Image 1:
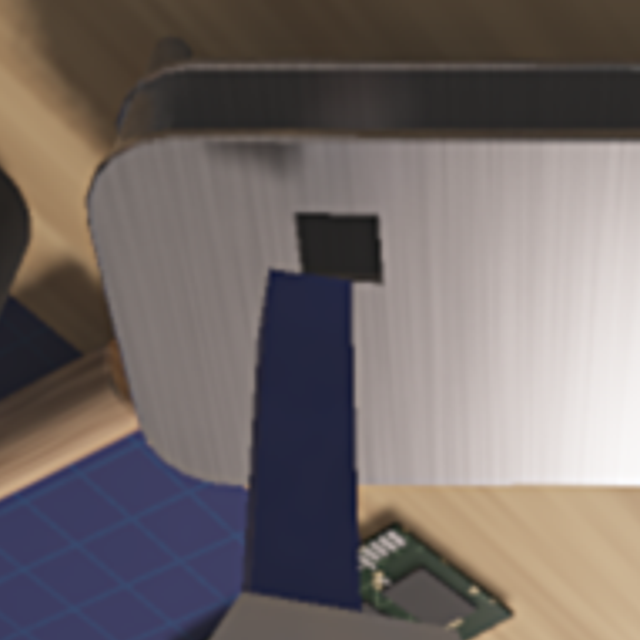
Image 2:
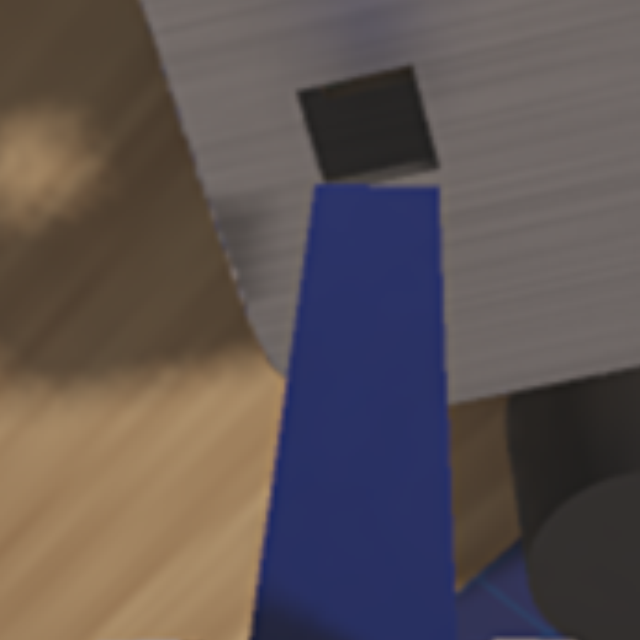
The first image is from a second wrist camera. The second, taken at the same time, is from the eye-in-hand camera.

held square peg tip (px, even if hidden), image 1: x=304, y=305
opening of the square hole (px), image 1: x=339, y=249
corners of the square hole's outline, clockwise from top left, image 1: x=292, y=213, x=379, y=213, x=384, y=283, x=301, y=283
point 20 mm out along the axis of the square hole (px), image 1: x=323, y=359
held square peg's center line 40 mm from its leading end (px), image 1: x=299, y=574
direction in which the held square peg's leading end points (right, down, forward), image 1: [-0.11, -0.67, 0.73]
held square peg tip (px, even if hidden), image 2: x=376, y=237
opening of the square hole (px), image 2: x=366, y=131
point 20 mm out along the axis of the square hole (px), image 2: x=371, y=276
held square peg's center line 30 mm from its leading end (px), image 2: x=363, y=501
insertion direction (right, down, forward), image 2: [0.00, -0.40, 0.92]
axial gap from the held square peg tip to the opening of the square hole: 0.0109 m
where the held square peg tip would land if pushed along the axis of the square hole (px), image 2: x=373, y=161
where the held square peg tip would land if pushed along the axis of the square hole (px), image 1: x=314, y=247

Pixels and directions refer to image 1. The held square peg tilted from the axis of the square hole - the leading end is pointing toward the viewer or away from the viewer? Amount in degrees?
away, 3°

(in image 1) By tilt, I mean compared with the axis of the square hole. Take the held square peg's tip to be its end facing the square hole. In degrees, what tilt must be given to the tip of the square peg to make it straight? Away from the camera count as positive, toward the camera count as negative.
-3°

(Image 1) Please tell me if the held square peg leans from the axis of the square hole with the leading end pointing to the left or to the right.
left

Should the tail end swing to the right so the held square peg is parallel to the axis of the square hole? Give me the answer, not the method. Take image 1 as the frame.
no

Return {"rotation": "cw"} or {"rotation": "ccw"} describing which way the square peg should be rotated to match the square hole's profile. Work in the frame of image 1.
{"rotation": "ccw"}
